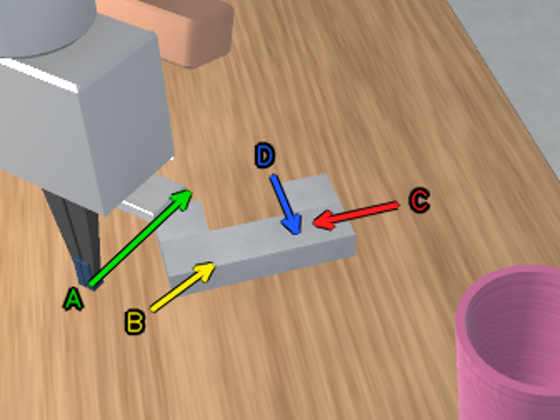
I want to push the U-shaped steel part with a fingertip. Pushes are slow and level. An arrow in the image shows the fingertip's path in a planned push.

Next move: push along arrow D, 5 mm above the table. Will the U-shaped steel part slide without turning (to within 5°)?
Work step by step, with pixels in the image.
The push goes from (273, 177) to (296, 231).
In the image, it goes mostly down.
The center of mass is at (254, 237). Projected to the push's height, it's at (255, 241).
The push's line passes right of the center of mass.
Pushing down, right of the center of mass, turns it clockwise.
Answer: No.
